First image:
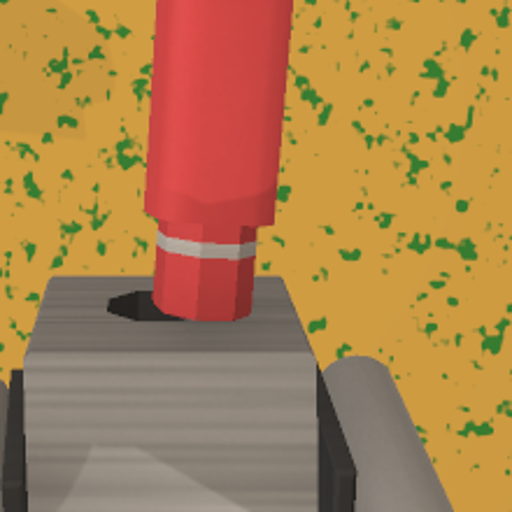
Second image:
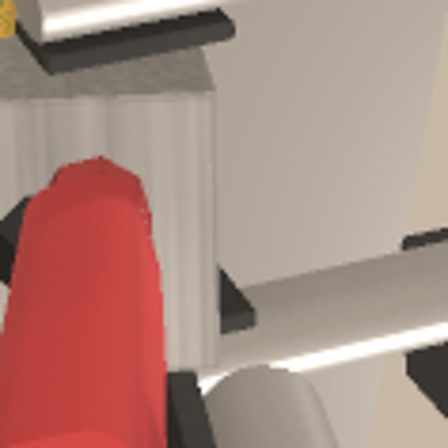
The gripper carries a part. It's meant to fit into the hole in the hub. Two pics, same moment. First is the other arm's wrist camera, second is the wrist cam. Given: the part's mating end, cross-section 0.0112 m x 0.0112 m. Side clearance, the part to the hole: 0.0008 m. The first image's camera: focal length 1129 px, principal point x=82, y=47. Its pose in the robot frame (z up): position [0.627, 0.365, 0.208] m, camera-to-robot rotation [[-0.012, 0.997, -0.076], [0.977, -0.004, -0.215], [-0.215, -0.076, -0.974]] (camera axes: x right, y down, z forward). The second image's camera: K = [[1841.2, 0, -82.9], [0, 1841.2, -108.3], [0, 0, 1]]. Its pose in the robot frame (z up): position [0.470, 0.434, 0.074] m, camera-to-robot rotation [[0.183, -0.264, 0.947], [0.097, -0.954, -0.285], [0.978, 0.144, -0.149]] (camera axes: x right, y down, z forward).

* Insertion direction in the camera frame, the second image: [0.03, -0.28, 0.96]
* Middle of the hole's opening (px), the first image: x=158, y=305
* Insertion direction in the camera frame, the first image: [0.02, 1.00, 0.08]
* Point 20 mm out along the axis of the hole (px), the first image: x=156, y=148
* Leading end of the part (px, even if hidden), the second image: x=94, y=208
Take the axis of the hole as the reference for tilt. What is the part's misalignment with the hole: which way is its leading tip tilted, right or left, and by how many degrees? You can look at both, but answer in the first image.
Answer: Left, 5 degrees
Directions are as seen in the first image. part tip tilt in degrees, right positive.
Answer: -5
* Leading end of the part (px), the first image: x=201, y=310
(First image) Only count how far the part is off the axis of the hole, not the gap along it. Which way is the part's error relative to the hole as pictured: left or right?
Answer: Right
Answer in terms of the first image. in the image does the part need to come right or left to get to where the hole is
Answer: left
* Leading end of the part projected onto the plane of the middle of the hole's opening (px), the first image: x=201, y=316
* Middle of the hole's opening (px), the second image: x=51, y=250
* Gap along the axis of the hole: 0.9 mm
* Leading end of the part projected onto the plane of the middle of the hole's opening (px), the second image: x=94, y=204
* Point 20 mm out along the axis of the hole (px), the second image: x=60, y=347
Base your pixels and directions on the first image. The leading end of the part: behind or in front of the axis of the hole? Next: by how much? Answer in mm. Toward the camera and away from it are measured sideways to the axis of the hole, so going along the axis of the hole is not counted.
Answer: 4.6 mm in front
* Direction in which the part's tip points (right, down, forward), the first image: [-0.07, 1.00, 0.00]
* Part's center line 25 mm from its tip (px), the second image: x=88, y=307
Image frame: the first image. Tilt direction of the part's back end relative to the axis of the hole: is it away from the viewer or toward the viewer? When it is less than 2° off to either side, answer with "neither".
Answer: Away
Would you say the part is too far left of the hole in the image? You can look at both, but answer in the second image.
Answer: No
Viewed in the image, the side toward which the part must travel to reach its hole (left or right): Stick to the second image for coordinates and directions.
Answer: Left
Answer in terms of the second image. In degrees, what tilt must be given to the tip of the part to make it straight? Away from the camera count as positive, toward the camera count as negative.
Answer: -6°
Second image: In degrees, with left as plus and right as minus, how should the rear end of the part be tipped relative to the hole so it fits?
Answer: -4°
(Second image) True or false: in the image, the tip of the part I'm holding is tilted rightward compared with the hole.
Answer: True
